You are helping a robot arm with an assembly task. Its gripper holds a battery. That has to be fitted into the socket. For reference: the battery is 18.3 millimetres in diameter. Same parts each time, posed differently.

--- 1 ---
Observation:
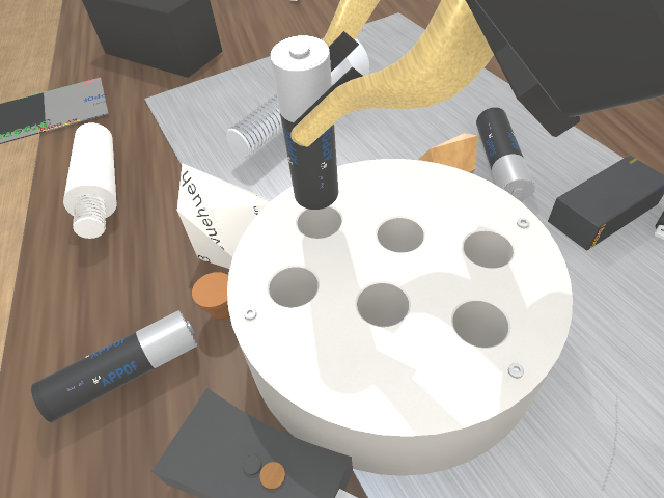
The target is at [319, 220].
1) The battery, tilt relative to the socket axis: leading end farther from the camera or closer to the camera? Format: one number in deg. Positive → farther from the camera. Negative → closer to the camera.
5

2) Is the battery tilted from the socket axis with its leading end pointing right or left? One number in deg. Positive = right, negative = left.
0
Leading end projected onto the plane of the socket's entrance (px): [319, 221]
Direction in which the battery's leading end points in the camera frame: [0.06, 0.58, 0.81]

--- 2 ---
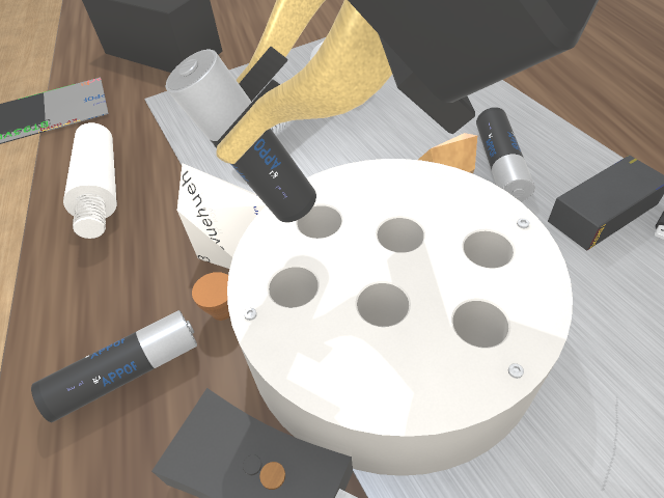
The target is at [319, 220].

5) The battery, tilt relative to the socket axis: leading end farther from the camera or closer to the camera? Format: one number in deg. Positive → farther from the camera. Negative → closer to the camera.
0

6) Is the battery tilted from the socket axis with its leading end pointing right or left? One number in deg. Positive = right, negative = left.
22
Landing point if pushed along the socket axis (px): [302, 242]
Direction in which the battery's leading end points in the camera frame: [0.43, 0.55, 0.72]

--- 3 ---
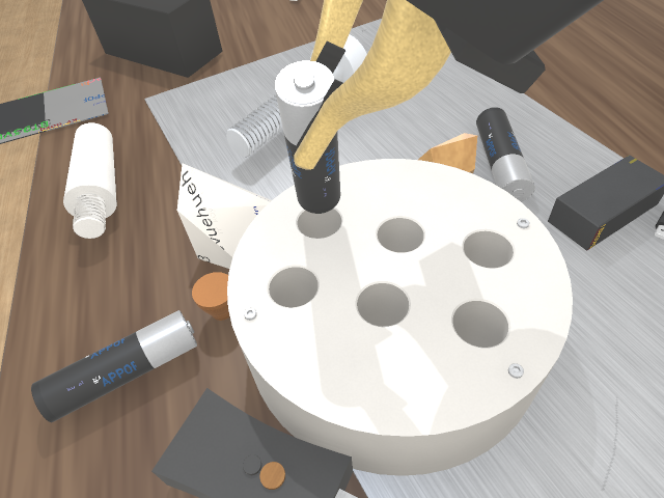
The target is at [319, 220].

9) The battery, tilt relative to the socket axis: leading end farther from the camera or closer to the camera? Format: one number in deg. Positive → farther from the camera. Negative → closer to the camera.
15
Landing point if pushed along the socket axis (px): [321, 218]
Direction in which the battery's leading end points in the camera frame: [0.05, 0.43, 0.90]
